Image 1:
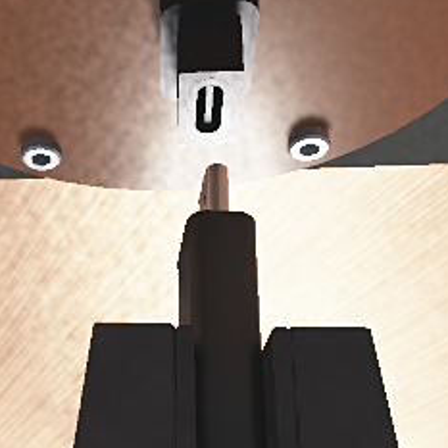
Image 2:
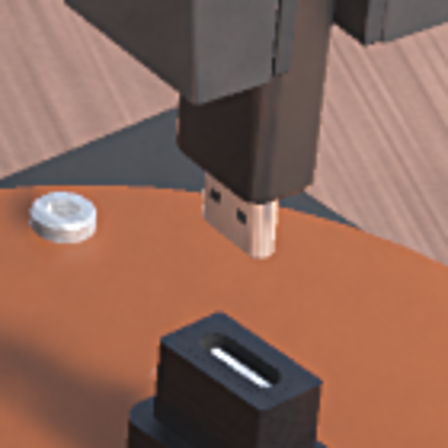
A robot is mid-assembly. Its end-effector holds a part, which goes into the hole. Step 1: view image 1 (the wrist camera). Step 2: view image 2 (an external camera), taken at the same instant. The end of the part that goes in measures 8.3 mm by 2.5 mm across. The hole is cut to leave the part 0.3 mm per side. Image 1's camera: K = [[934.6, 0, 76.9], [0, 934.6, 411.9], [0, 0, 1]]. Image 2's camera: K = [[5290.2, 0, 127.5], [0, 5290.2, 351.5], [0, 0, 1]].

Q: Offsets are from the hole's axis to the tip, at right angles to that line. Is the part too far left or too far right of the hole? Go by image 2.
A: left
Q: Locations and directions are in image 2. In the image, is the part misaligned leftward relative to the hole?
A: Yes
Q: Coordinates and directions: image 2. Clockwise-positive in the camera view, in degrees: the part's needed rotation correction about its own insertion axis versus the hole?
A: -5°
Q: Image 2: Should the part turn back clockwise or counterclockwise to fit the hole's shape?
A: counterclockwise
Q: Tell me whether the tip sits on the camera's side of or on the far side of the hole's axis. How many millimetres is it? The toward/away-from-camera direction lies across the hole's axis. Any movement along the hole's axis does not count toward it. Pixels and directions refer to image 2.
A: far side, 1.4 mm
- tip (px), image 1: (212, 183)
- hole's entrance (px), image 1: (209, 109)
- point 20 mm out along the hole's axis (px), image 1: (214, 258)
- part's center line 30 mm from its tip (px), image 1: (221, 436)
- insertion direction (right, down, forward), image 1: [0.02, -0.94, 0.34]
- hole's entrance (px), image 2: (240, 360)
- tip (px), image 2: (236, 235)
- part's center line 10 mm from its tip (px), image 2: (247, 134)
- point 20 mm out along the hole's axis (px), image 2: (261, 161)
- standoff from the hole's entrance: 11.6 mm
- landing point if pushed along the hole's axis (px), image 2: (225, 349)
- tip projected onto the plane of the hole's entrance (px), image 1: (209, 98)
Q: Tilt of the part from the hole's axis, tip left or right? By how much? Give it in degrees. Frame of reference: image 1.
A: 0°
